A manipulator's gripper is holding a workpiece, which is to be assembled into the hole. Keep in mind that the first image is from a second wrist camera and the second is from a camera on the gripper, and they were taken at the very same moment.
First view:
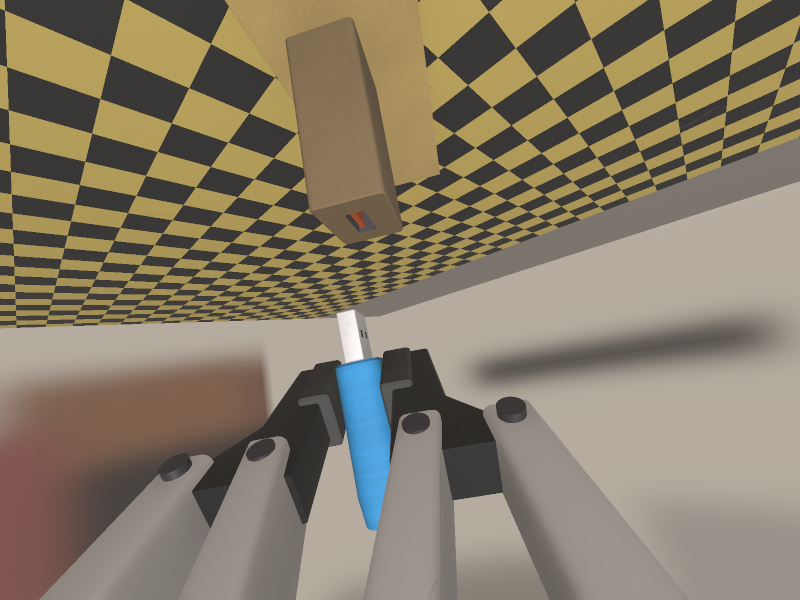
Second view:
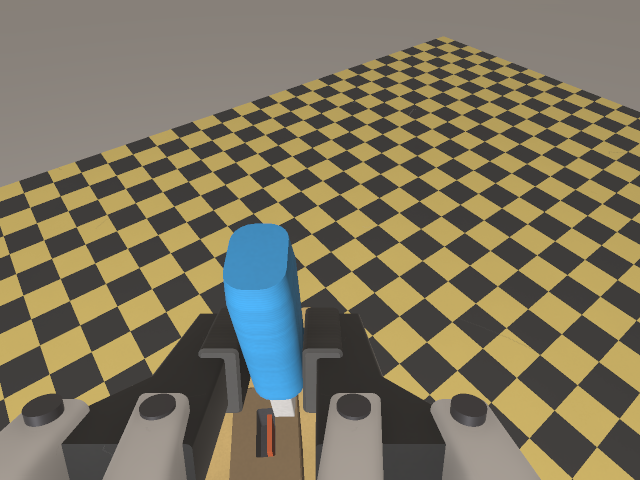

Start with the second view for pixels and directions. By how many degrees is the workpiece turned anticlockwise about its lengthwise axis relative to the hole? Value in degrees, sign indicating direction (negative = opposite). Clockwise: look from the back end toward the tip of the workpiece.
-5

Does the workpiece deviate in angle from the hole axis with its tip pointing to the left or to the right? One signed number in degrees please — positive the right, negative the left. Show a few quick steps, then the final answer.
Tip at (286,390)
30 mm back along its center line: (270,317)
If it were straight, that would be at (276,316)
The difference has a component of 6.1 px to the left
At about 5.69 px/mm, that's 6.1 / 5.69 = 1.1 mm
Its back end leans asin(1.1 / 30) = 2° that way, so its tip points to the right
Final answer: 2

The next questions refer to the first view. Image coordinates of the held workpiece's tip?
(351,314)

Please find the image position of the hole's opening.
(361,222)

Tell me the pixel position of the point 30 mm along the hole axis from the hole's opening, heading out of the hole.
(381,336)

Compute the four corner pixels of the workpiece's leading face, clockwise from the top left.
(335,312), (354,308), (364,315), (348,318)

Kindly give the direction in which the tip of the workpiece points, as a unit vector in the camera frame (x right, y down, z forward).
[-0.21, -0.96, 0.19]

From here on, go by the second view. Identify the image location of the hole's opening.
(265,431)

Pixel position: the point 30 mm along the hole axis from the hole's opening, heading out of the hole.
(252,380)

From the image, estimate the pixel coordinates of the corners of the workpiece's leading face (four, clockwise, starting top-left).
(278,366), (297,366), (295,416), (274,417)

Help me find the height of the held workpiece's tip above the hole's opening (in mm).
22.9

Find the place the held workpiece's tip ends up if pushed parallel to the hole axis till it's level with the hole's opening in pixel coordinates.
(291,428)

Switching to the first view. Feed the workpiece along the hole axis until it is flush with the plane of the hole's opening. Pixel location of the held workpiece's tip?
(337,229)
